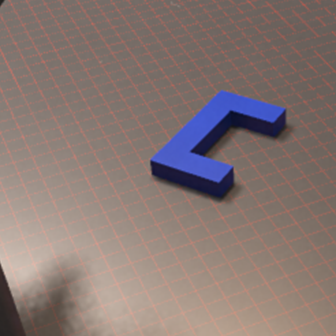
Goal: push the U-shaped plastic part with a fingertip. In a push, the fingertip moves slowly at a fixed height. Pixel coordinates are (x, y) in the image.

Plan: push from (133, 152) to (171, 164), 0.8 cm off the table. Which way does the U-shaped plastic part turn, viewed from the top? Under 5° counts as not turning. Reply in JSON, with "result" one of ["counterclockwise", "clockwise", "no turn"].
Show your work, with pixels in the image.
In the image, it goes mostly right.
The center of mass is at (213, 138).
The push's line passes below the center of mass.
Pushing right, below the center of mass, turns it counterclockwise.
Answer: {"result": "counterclockwise"}
